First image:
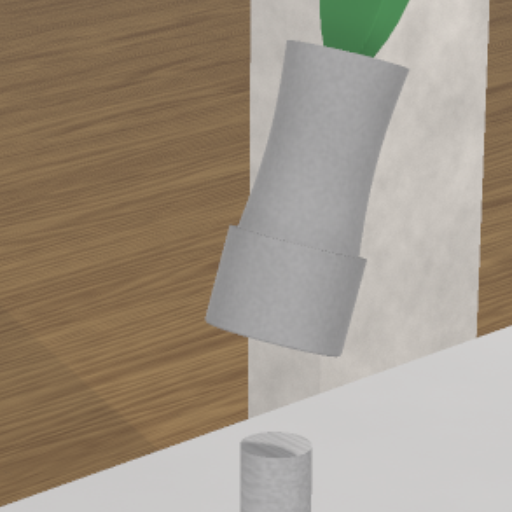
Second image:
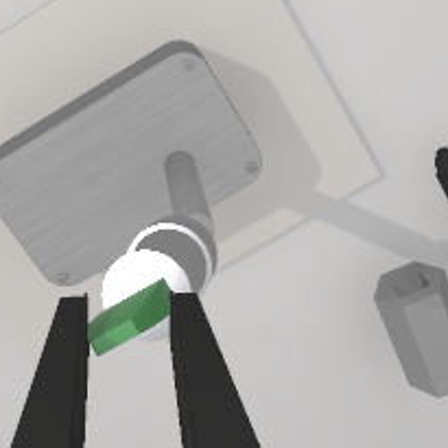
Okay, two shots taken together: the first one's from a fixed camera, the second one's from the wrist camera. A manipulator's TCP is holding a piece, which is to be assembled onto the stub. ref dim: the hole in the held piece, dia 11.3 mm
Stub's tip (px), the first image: [276, 444]
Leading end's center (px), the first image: [272, 338]
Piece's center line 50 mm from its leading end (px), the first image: [357, 18]
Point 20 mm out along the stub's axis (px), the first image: [277, 320]
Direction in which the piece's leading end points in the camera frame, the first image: [-0.24, 0.97, 0.10]
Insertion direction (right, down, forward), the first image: [0.04, 0.95, 0.31]
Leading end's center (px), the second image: [177, 255]
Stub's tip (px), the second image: [195, 231]
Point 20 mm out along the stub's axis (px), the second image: [203, 264]
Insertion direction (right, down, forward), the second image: [-0.05, -0.28, 0.96]
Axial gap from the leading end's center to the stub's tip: 1.48 cm
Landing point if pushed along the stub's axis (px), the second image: [173, 231]
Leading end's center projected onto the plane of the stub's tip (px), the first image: [271, 429]

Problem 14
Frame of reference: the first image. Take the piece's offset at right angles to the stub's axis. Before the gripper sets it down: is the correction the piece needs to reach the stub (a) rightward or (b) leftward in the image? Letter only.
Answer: a

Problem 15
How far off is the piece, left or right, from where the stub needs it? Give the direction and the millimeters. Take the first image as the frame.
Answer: 0.7 mm left

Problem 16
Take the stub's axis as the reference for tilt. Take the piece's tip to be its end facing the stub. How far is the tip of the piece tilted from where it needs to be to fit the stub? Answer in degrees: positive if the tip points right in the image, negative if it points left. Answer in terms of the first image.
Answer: -14°

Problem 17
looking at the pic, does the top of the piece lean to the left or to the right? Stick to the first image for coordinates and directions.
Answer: right

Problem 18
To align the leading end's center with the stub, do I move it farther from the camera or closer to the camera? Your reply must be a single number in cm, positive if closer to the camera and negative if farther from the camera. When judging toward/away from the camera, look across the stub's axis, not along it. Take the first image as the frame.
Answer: +0.63

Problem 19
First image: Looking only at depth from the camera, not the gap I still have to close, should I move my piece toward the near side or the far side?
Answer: Toward the near side.

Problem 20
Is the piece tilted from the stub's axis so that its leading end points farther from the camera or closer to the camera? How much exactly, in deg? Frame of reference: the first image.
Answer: Closer, 15°

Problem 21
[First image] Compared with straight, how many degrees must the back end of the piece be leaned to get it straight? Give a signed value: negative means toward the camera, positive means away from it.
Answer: -15°
